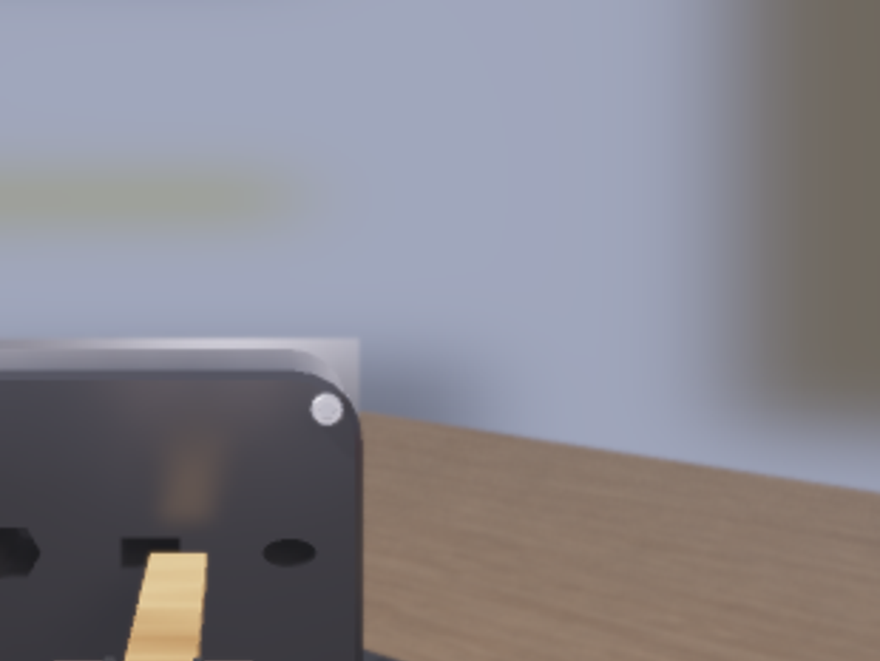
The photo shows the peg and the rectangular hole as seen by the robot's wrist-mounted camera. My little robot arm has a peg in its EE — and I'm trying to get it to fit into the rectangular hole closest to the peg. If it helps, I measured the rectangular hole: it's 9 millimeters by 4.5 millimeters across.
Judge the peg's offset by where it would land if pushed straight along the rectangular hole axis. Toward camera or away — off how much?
2 mm toward the camera.
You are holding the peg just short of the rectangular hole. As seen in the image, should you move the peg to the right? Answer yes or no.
No
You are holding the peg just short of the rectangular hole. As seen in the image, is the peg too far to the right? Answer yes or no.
Yes
